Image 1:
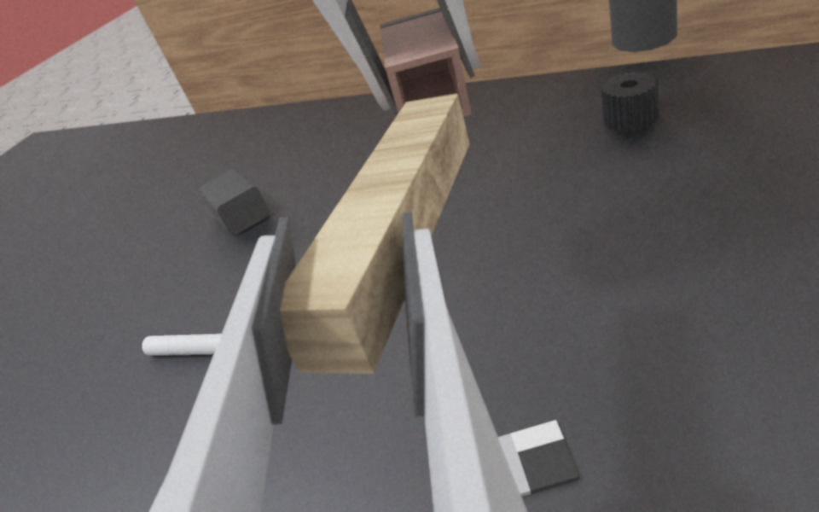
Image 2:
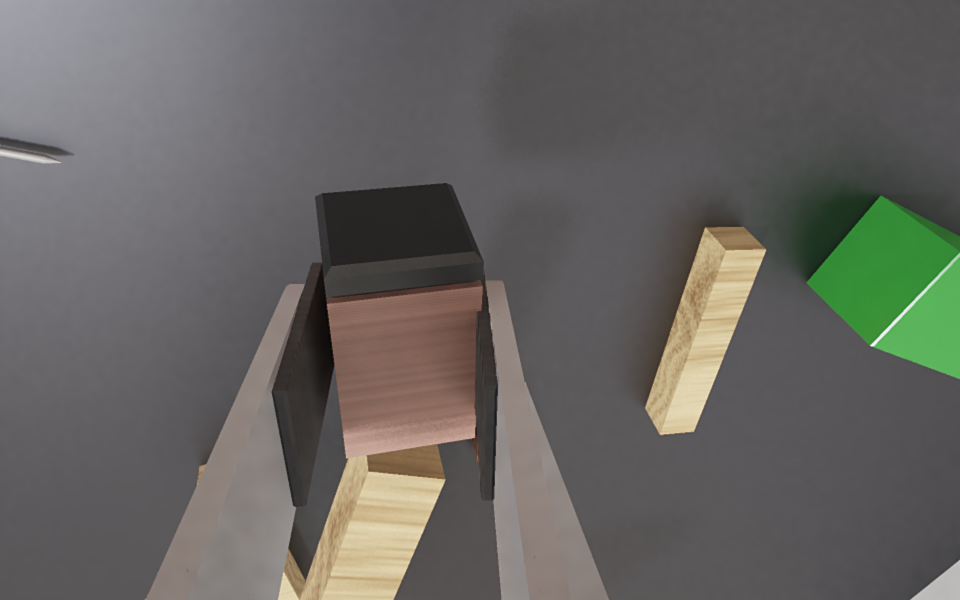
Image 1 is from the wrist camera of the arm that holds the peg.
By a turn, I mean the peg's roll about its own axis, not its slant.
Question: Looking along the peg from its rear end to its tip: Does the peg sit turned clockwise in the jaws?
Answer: no
